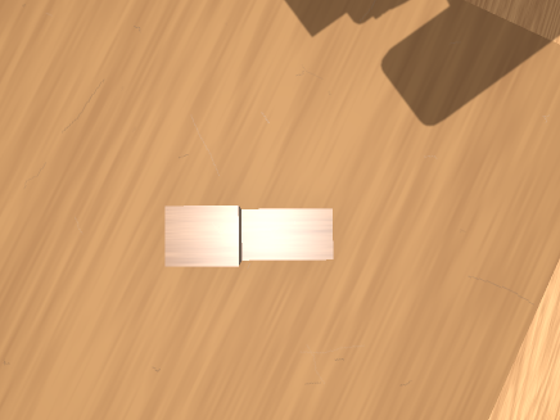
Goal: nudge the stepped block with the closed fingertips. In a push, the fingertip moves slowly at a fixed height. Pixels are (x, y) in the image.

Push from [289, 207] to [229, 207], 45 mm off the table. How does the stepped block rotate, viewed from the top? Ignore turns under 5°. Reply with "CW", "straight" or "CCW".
CCW
